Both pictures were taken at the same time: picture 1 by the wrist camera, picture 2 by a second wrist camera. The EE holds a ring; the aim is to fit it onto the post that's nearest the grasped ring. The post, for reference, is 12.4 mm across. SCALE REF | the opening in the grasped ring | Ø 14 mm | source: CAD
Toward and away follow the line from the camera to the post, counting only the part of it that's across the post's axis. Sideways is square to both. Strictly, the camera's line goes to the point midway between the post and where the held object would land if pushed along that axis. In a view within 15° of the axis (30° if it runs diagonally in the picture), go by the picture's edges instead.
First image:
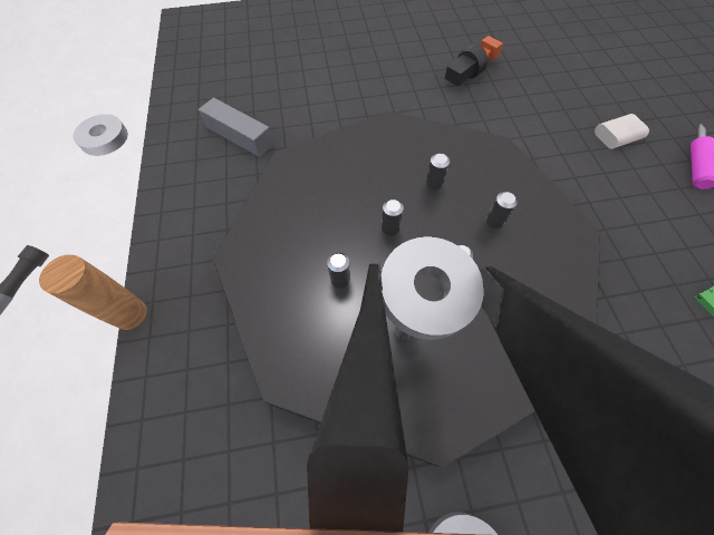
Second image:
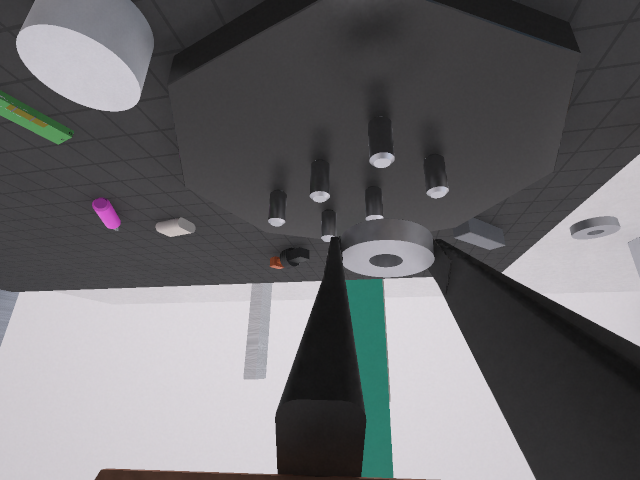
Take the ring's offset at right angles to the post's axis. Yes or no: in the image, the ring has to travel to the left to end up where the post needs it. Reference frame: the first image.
Yes
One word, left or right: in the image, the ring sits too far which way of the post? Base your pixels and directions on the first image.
right
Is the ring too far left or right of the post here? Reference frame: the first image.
right
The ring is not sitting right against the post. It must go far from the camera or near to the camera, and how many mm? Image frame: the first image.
Far from the camera, by 4.3 mm.
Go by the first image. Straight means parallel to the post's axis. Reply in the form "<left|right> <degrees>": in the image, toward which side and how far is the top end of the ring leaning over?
right 5
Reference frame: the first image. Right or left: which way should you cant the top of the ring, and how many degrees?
Left, 5 degrees
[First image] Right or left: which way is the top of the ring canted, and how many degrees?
Right, 5 degrees
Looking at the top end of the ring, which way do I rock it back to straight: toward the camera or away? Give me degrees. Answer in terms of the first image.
Away from the camera, 4°
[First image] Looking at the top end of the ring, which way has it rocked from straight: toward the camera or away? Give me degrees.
Toward the camera, 4°
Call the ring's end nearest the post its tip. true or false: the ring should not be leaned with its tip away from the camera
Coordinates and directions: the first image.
true
